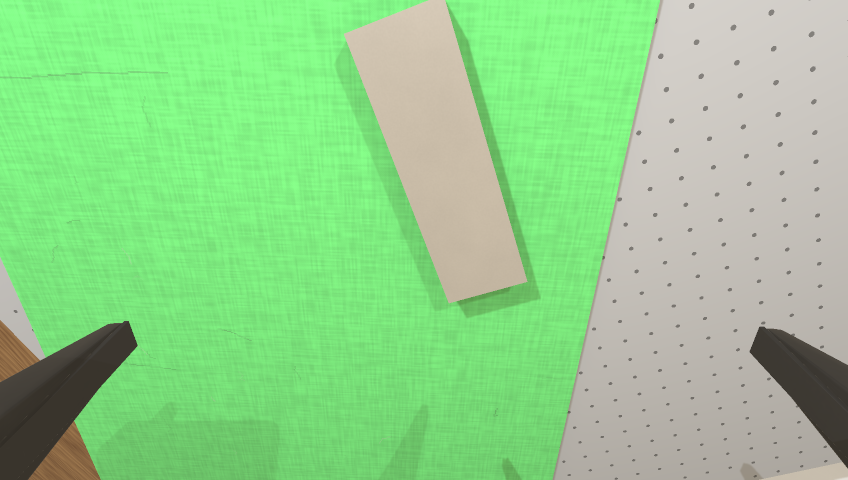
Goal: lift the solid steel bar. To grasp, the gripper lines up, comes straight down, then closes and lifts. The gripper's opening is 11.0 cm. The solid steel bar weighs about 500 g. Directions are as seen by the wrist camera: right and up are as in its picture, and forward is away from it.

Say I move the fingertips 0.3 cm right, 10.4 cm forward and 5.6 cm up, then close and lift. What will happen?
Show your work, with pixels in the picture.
Open fingertips: (302, 145) and (573, 144)
Their height above the table: 1.0 cm
Way in: clear.
The fingers overlap it by 0.3 cm from their tips.
Width at the pads: 4.1 cm
Once gripped, the pads press on it about 20° from head-on.
Weight: about 500 g
Center of mass: (446, 167), 1.1 cm horizontally from the middle of where it's gripped
The pads can hold that.
Answer: It's held firmly, and lifts cleanly.
